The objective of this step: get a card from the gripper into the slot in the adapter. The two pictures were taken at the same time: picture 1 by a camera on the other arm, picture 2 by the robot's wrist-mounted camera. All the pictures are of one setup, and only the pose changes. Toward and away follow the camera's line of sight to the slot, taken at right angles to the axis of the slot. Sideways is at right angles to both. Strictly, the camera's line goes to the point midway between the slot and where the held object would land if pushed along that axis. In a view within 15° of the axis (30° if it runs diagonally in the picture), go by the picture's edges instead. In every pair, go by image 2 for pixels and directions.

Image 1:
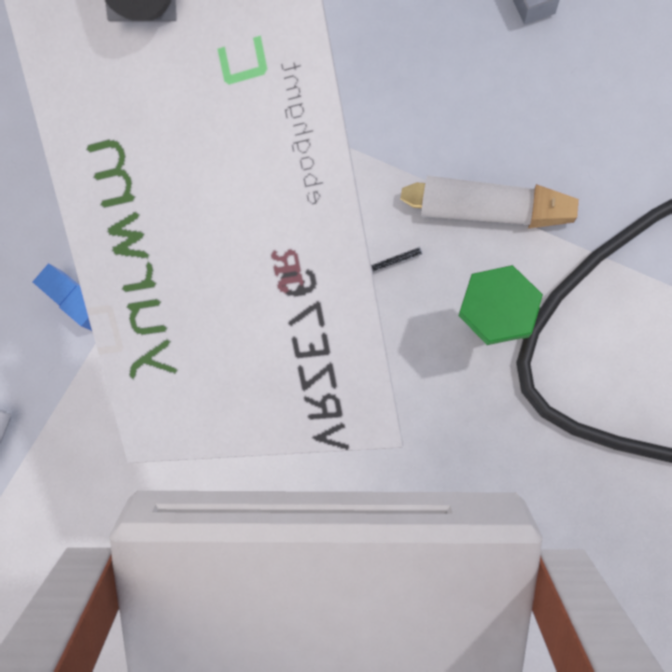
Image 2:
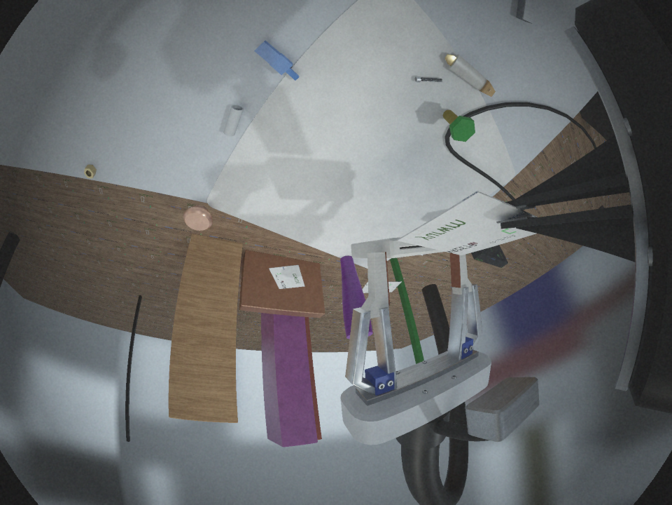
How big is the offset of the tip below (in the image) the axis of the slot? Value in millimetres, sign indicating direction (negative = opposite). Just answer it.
2.1

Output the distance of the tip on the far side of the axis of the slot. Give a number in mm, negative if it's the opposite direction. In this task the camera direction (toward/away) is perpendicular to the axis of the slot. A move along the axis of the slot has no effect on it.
-8.3

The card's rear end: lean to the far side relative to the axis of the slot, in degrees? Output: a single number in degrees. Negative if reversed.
-12

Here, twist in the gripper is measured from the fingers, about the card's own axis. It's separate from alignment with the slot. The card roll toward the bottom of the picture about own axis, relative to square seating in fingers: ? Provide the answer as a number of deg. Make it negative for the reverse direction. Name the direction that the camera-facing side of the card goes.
-16

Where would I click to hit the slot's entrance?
(428, 245)

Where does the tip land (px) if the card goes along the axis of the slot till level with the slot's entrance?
(420, 248)

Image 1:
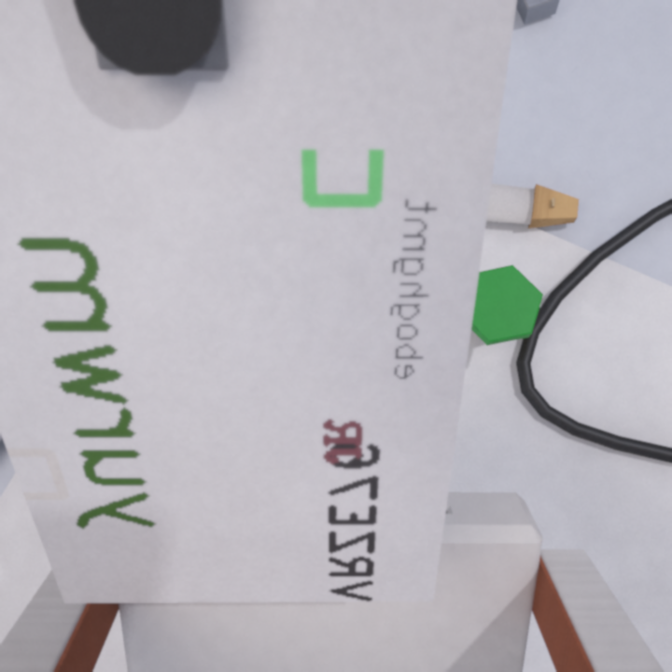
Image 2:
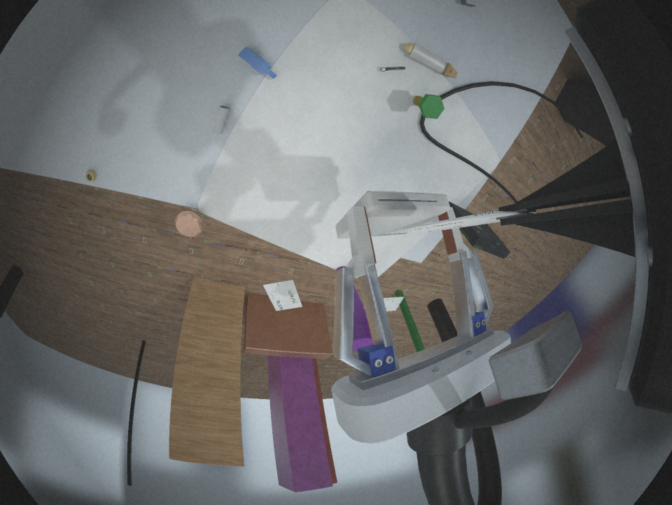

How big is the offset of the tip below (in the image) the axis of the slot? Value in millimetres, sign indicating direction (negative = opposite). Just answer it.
19.8

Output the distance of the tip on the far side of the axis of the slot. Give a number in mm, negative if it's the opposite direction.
-16.3

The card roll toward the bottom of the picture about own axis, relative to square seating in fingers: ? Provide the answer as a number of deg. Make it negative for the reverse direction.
0

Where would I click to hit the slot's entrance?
(410, 200)

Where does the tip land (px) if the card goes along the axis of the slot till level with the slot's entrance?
(411, 232)

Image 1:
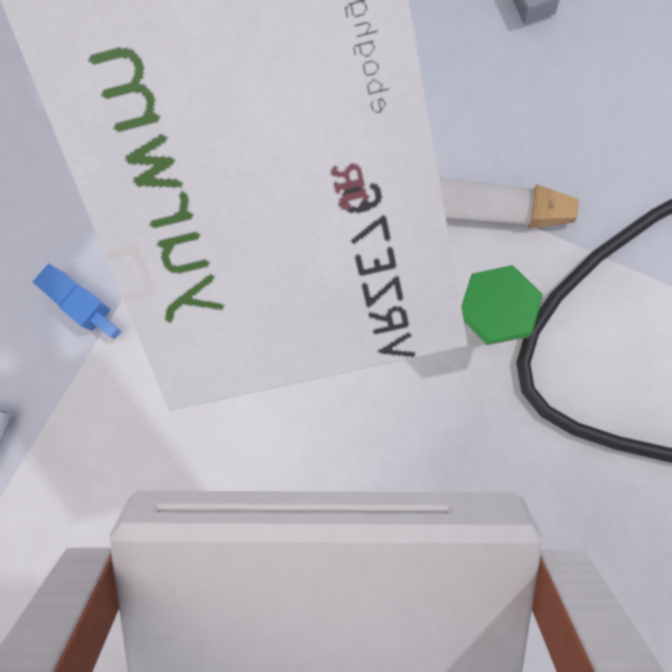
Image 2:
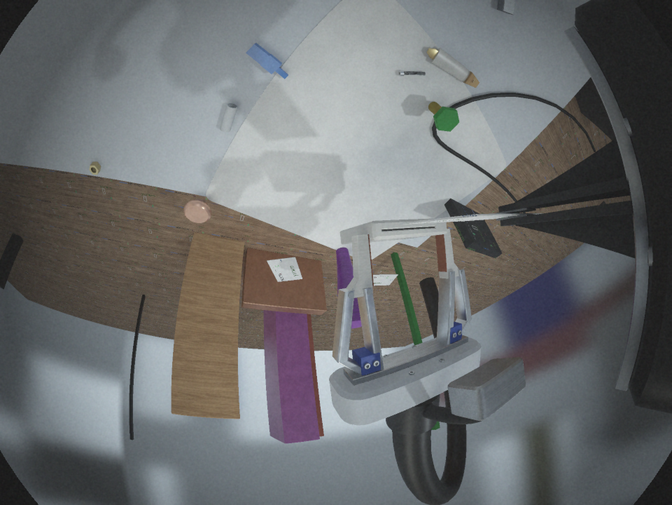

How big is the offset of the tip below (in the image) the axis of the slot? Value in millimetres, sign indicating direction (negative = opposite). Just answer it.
-1.6

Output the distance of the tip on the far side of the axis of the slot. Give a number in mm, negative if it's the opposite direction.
2.4

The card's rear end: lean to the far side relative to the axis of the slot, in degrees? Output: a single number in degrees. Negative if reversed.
-15

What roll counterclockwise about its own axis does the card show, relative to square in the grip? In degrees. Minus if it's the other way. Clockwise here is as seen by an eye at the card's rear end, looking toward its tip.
-1

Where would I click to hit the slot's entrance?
(410, 228)

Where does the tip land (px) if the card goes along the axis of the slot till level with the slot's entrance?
(412, 226)

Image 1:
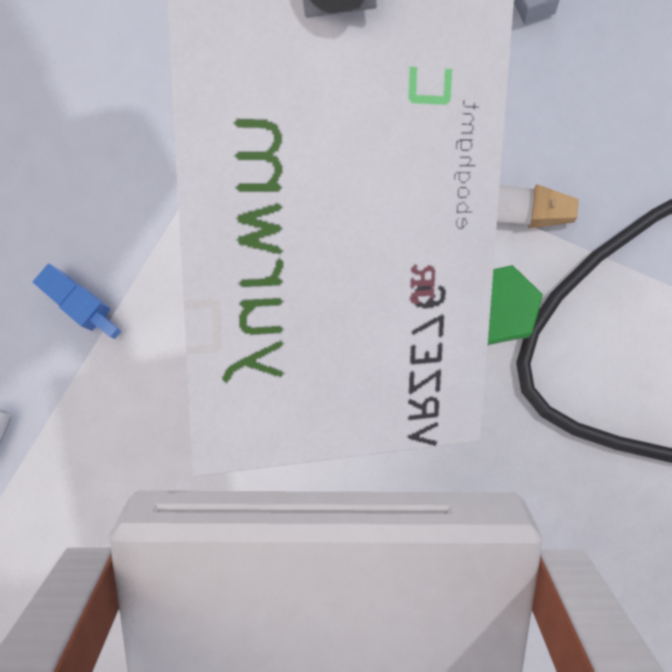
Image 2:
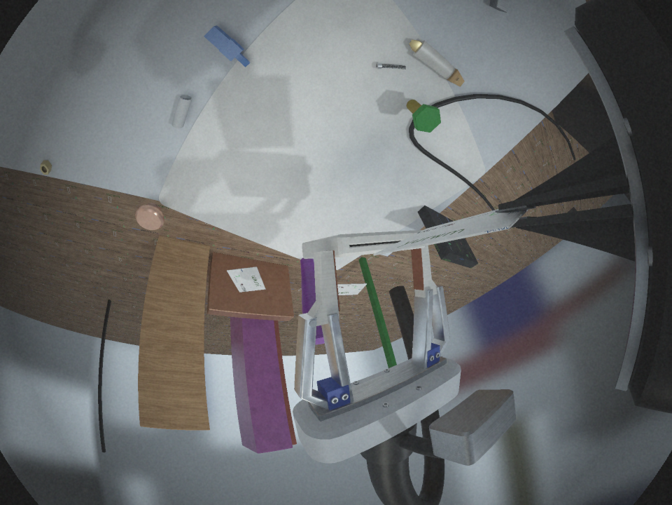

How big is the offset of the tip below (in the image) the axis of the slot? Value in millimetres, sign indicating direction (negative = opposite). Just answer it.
0.0

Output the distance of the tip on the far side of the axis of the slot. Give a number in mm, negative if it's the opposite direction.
7.7

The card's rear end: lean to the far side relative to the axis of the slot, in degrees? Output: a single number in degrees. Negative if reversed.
0

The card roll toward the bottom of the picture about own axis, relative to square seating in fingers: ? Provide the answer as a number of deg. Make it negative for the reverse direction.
15

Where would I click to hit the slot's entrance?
(384, 242)

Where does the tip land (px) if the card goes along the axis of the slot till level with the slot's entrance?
(392, 241)

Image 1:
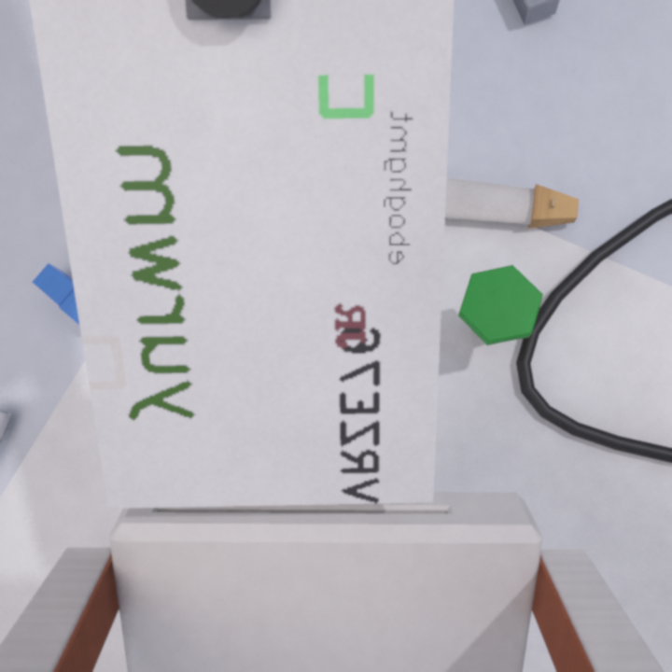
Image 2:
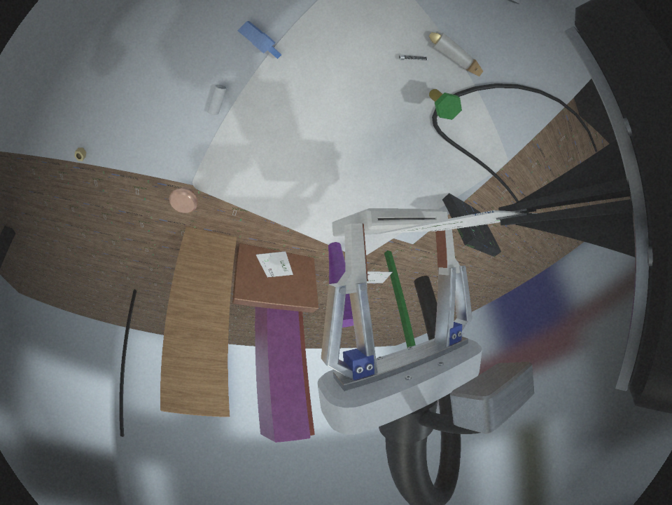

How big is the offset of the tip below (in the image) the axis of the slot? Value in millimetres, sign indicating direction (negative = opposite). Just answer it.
9.4

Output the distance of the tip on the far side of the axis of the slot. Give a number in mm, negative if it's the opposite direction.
-5.9

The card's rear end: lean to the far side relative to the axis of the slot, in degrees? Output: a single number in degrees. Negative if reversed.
-1

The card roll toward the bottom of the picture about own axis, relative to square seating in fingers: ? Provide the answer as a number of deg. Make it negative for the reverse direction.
-1

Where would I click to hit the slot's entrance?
(409, 218)

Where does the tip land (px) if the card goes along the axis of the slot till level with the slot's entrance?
(405, 232)

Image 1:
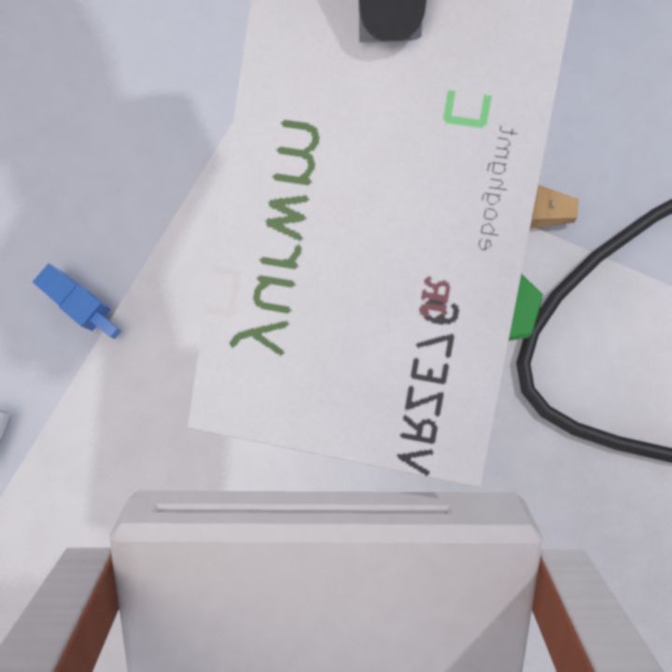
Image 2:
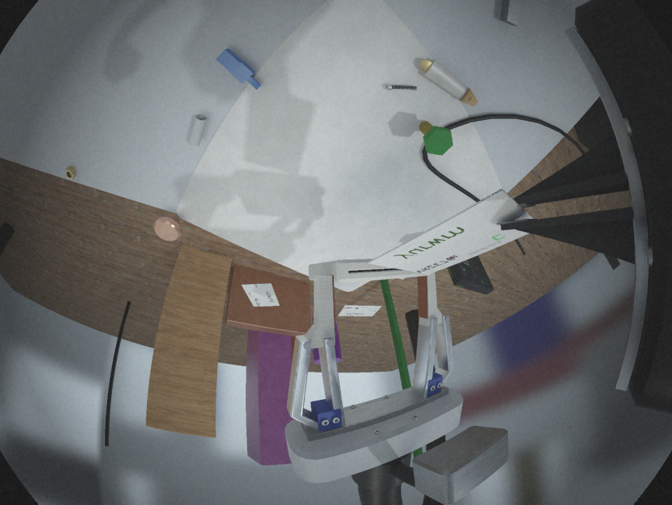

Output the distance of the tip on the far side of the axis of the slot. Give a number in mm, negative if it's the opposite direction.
4.9

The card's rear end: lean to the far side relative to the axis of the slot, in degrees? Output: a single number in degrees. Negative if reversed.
9

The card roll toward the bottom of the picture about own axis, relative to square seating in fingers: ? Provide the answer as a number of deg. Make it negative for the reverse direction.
-16

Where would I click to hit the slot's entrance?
(385, 269)

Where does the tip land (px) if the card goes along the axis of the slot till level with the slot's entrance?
(391, 269)
